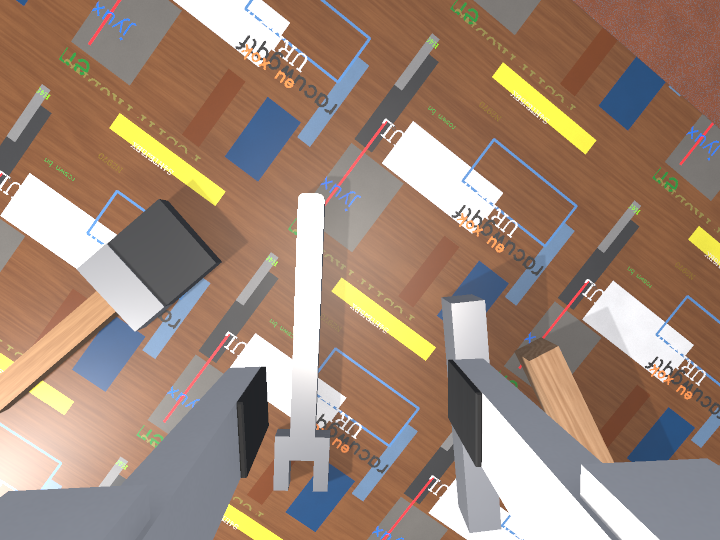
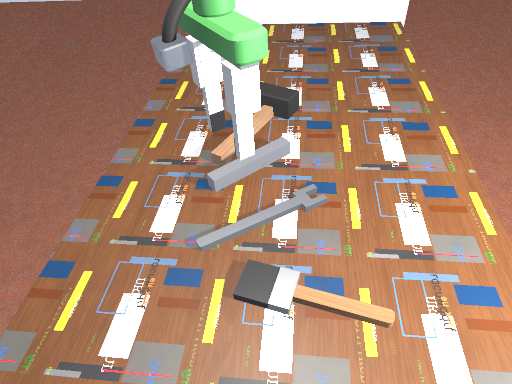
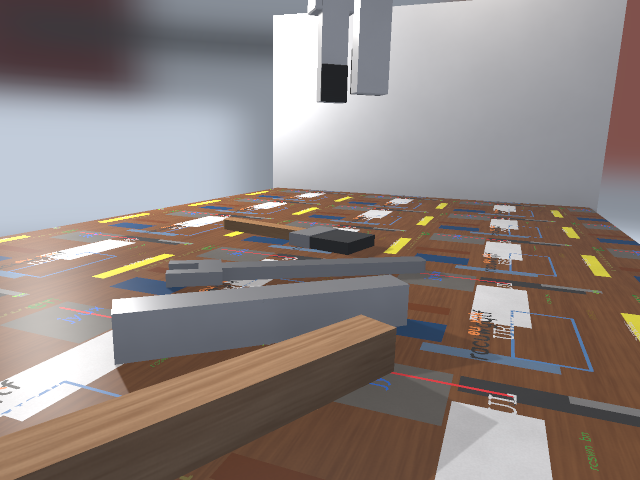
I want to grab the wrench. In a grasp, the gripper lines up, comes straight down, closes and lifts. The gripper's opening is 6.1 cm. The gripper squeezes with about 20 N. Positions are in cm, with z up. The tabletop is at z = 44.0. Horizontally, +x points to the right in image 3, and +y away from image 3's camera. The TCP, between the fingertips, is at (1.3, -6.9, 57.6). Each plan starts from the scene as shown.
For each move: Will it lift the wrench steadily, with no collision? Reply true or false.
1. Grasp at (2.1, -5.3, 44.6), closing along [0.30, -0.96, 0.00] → true
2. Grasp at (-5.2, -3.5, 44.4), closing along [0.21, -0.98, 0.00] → true
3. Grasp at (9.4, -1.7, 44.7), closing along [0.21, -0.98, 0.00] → false
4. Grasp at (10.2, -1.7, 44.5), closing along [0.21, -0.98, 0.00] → false
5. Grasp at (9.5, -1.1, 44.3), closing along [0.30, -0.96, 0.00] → false
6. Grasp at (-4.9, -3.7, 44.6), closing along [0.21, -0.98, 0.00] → true
